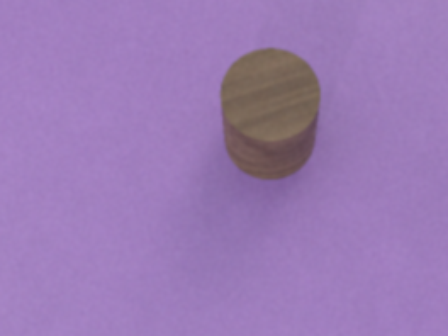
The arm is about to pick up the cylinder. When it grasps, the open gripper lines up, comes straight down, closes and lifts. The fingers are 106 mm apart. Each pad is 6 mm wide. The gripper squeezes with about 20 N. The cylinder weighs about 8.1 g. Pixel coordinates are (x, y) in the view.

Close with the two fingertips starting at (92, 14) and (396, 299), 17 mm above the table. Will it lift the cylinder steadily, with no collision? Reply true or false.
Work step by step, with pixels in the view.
Way in: clear.
The fingers overlap it by 13 mm from their tips.
They meet a corner or a slope.
That's too steep for friction to hold.
Answer: false
